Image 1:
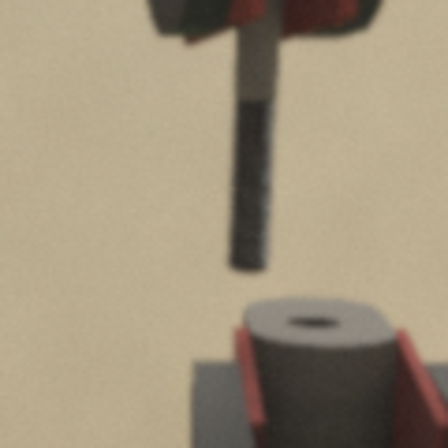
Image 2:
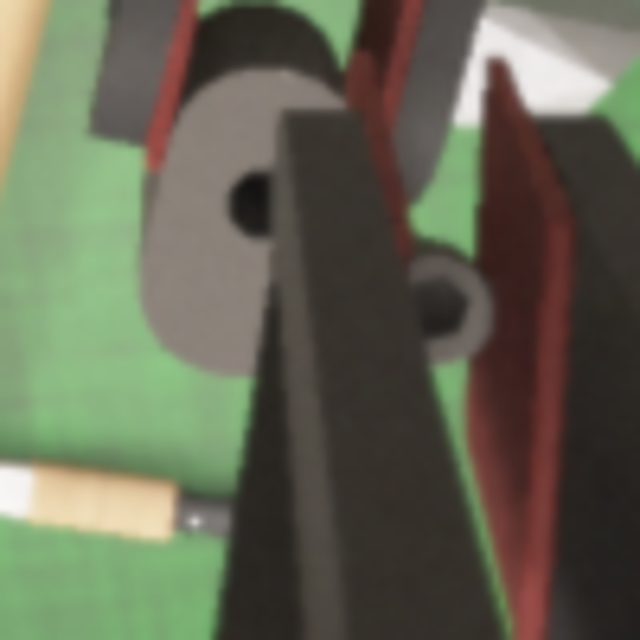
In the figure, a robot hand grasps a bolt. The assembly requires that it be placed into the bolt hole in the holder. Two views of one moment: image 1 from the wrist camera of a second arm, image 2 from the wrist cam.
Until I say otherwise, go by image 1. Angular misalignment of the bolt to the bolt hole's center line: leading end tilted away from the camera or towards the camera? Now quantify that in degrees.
away, 10°
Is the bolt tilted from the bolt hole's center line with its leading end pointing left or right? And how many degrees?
left, 1°
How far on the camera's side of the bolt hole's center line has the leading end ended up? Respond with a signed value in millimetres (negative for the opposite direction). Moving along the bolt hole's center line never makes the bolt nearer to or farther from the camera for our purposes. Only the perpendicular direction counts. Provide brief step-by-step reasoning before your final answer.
Image 1: leading end at (248, 267), bolt hole at (313, 322)
Image 2: leading end at (369, 223), bolt hole at (264, 205)
Let g be the gap along the axis, d the offset away from image 1's camera, and s the offset to the right in image 1
s ≈ -6.0 mm
In image 1 it looks 4.7 mm out along the axis: 0.98 g + 0.2 d + 0.01 s = 4.7
In image 2 it looks 2.1 mm out along the axis: 0.3 g + 0.86 d - 0.42 s = 2.1
Solving: g = 5.3 mm, d = -2.4 mm
Answer: 2.4
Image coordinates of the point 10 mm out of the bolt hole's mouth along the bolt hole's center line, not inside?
(316, 214)
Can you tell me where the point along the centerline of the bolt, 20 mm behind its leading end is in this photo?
(257, 45)
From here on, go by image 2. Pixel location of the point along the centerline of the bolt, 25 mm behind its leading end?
(423, 292)
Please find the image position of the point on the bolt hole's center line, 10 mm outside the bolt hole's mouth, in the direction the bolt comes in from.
(270, 253)
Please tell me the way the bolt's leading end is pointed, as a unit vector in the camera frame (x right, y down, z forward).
[-0.01, -0.05, 1.00]
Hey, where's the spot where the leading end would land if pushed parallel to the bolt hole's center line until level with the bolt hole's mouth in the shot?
(362, 198)
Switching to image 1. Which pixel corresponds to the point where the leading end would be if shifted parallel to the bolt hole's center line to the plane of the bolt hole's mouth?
(246, 326)
